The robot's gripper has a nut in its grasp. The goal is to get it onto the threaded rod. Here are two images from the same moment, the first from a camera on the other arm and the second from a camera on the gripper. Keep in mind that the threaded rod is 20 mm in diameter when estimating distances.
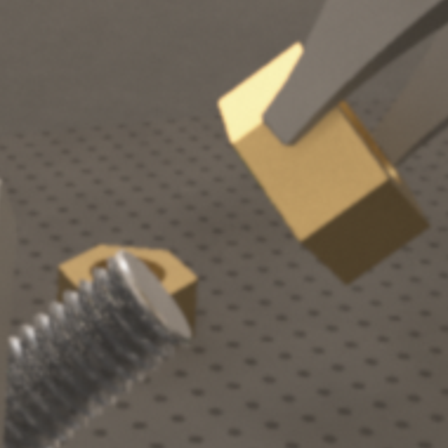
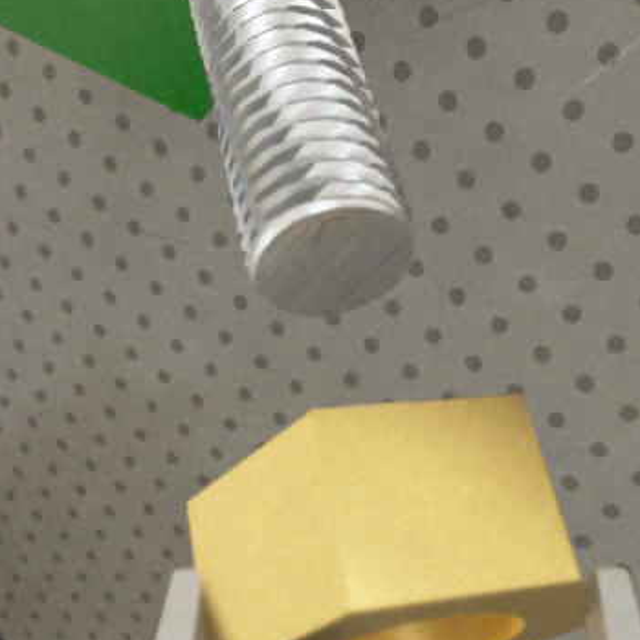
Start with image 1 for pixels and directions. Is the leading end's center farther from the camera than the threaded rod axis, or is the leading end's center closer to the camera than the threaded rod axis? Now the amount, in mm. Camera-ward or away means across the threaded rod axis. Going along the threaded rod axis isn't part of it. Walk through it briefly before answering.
Image 1: leading end at [280, 193], threaded rod at [156, 293]
Image 2: leading end at [375, 480], threaded rod at [335, 265]
Let g be the gap along the axis, d the offset away from image 1's camera, and s the offset downward in image 1
s ≈ -0.3 mm
In image 1 it looks 26.3 mm out along the axis: 0.98 g + 0.19 d = 26.3
In image 2 it looks -1.7 mm across the axis (right is positive): 0.96 d + 0.27 s = -1.7
Solving: g = 27.2 mm, d = -1.7 mm
So: Closer, 1.7 mm
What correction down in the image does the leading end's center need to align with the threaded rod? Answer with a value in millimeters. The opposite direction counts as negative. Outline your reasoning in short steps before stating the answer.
Leading end at [280, 193], threaded rod at [156, 293]
Gap along the axis ≈ 27.1 mm
Pushed straight on, it lands at [154, 293]
Its miss has a component of 1.9 px up in the image
Scale that way ≈ 6.03 px/mm
Offset = 1.9 / 6.03 = 0.3 mm
So: 0.3
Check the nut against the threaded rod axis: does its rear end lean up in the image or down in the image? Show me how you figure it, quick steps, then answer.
Leading end at [280, 193]
10 mm back along its center line: [329, 158]
If it were straight, that would be at [327, 155]
The difference has a component of 2.9 px down in the image
At about 6.12 px/mm, that's 2.9 / 6.12 = 0.5 mm
Its rear end leans asin(0.5 / 10) = 3° that way, so its leading end points up in the image
So: Down
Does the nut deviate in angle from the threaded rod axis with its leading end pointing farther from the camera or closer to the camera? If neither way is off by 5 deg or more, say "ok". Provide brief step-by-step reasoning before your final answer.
If it were straight, the nut would be seen about 85° from end-on
It's seen about 83° from end-on
Its rear end leans 85 - 83 = 2° closer to the camera, so its leading end points farther from the camera
So: ok
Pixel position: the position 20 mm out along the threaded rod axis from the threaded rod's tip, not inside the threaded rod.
[249, 220]
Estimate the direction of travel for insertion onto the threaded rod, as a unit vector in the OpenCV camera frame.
[-0.77, 0.63, 0.07]
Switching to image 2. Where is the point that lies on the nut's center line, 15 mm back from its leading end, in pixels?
[409, 628]
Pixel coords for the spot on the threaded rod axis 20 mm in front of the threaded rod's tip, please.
[375, 415]
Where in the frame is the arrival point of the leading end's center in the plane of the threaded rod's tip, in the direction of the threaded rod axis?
[320, 270]
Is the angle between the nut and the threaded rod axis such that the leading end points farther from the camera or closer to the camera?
Closer
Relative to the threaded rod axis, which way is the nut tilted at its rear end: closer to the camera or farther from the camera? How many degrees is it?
Farther, 3 deg
